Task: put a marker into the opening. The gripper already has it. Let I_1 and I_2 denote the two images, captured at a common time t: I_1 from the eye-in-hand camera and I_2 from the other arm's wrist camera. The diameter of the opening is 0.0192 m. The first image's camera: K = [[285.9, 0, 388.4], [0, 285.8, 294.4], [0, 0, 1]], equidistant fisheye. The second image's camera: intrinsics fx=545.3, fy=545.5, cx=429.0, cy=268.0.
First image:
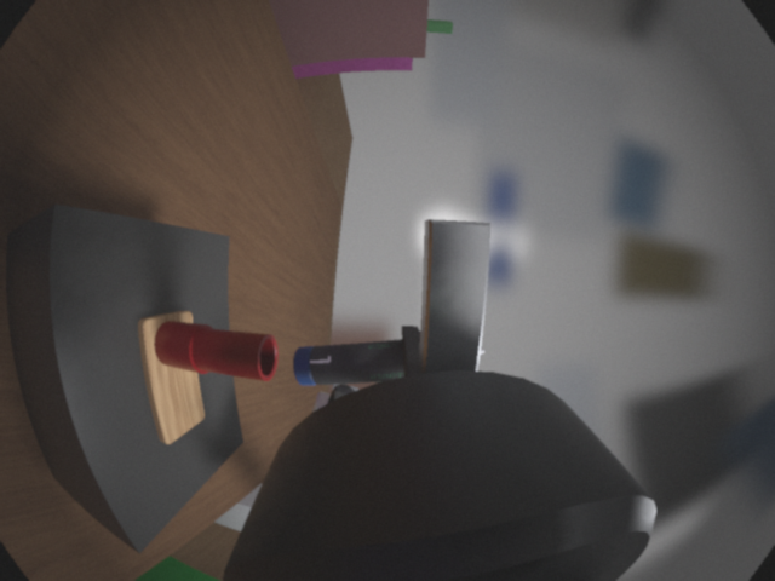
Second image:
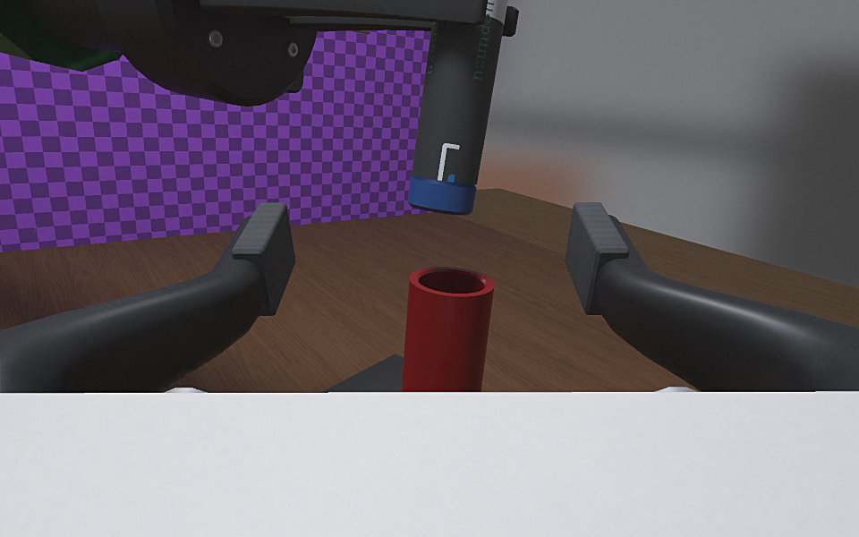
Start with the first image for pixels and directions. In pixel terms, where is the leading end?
x=299, y=366
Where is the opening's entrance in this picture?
x=268, y=357
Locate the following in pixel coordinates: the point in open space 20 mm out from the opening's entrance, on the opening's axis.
x=304, y=361
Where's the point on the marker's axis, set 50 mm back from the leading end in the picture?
x=404, y=359
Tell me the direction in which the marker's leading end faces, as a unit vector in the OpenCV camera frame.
[-0.99, 0.10, 0.06]
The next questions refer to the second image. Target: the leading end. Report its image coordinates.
x=439, y=209
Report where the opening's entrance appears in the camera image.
x=451, y=280
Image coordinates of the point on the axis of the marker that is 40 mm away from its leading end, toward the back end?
x=462, y=62
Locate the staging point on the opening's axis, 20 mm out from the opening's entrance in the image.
x=458, y=213
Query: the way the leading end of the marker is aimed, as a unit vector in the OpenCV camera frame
[-0.15, 0.97, 0.21]
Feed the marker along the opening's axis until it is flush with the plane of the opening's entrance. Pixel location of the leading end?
x=433, y=275
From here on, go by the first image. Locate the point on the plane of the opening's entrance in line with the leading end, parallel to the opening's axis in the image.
x=263, y=362
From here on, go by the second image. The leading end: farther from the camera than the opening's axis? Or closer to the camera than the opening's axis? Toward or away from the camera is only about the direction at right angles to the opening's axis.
Farther
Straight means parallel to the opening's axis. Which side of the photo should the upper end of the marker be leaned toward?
The left.
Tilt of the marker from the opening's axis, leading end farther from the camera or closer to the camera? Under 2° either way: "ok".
Closer
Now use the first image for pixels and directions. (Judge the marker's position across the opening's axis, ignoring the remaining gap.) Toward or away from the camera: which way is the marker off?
Toward the camera
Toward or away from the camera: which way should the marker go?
Away from the camera
